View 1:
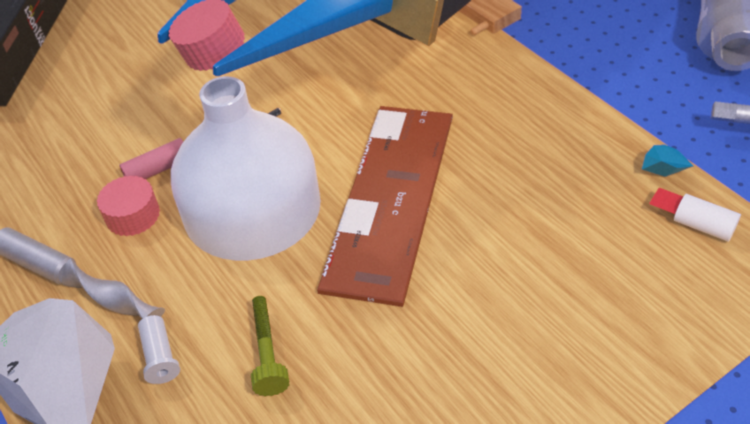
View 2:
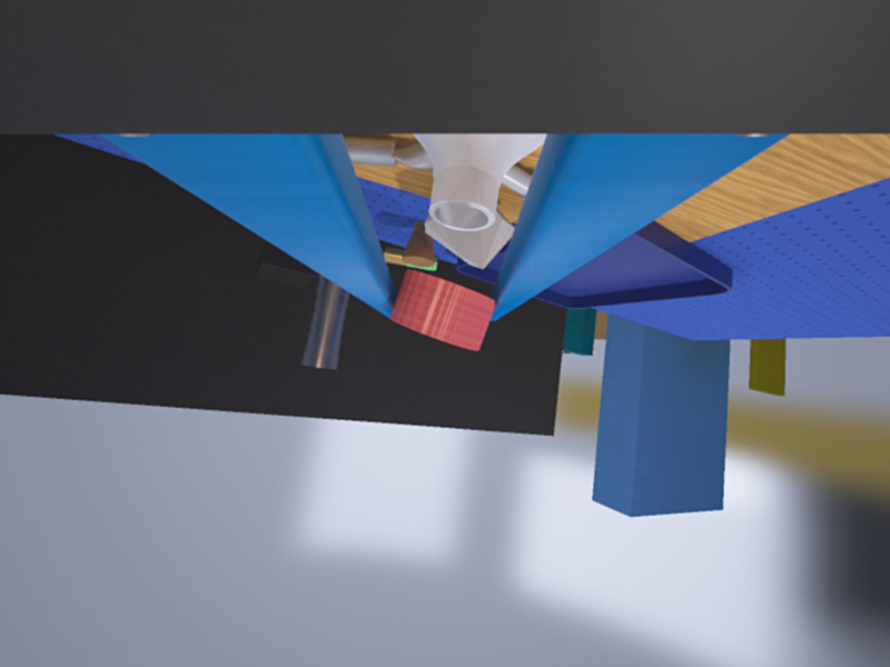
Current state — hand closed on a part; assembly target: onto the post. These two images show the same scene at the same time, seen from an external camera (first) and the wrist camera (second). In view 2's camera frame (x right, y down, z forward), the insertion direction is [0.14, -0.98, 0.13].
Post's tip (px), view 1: [222, 90]
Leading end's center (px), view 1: [215, 47]
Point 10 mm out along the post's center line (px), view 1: [217, 71]
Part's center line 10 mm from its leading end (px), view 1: [203, 28]
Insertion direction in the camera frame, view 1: [0.07, 0.66, 0.75]
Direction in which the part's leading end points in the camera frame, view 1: [0.33, 0.61, 0.72]
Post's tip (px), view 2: [461, 217]
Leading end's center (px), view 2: [451, 286]
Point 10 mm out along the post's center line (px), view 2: [456, 251]
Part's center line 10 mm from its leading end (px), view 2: [438, 321]
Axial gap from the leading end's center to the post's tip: 20.4 mm
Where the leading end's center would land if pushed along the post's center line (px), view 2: [462, 214]
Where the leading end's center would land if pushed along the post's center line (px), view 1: [225, 88]
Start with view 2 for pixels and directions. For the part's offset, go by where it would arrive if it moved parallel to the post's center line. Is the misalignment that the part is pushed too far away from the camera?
No
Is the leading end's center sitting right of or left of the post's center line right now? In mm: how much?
Right, 0.1 mm
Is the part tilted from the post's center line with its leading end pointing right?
Yes
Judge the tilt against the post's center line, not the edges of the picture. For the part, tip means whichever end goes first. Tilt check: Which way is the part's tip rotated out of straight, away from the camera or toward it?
The tip is rotated 11° toward the camera.
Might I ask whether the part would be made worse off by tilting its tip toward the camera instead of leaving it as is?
Yes
